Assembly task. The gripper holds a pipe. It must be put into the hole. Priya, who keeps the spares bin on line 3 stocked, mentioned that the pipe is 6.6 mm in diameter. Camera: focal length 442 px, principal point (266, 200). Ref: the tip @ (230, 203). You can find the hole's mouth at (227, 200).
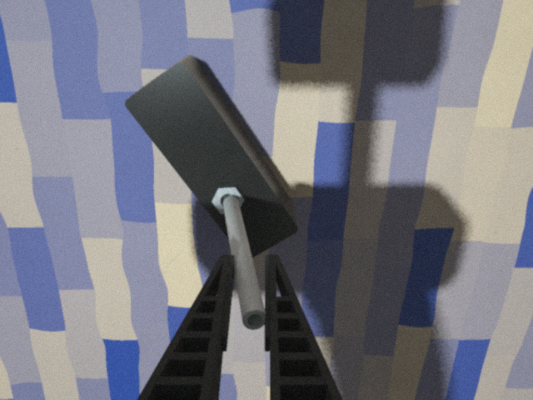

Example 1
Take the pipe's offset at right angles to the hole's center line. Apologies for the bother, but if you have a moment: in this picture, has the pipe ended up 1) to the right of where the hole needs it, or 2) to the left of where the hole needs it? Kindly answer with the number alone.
1

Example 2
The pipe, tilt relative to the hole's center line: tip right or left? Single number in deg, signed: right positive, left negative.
-6

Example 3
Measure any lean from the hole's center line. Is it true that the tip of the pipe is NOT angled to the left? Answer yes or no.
no

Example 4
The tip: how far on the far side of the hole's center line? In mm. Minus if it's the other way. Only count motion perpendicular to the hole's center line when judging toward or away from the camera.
-0.2

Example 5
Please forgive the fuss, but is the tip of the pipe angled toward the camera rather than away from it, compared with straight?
No

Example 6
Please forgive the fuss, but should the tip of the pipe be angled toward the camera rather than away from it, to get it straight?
Yes

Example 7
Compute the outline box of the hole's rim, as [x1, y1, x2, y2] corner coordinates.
[220, 193, 235, 207]

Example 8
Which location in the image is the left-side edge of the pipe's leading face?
(223, 202)

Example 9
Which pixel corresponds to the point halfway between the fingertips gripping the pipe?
(249, 261)

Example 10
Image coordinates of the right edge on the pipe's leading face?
(238, 203)

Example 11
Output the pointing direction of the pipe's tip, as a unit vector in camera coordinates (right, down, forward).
[-0.15, -0.38, 0.91]

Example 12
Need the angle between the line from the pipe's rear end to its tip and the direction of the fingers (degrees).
11°

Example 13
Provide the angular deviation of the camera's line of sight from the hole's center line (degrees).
24°

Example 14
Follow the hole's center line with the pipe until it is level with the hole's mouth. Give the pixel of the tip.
(231, 200)

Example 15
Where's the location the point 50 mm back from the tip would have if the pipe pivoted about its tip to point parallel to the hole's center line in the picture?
(225, 265)
